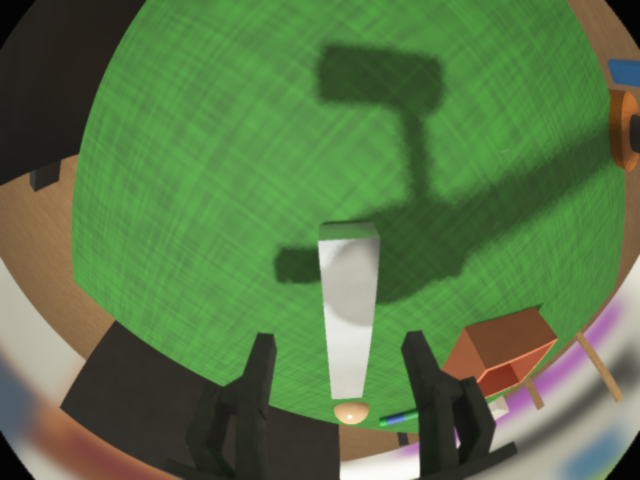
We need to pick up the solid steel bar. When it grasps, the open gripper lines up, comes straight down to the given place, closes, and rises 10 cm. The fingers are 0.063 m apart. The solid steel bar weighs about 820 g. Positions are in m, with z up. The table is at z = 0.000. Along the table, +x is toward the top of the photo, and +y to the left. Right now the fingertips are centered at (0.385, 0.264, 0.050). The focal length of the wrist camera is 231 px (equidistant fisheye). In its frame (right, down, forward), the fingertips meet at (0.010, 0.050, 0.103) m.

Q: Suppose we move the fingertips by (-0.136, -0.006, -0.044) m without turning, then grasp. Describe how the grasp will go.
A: It swings in the fingers, since they grip too far from its center of mass.

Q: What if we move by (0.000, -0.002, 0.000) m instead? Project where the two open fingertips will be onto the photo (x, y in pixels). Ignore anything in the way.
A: (278, 343) and (406, 340)

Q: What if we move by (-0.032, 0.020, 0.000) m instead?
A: (250, 371) and (357, 375)
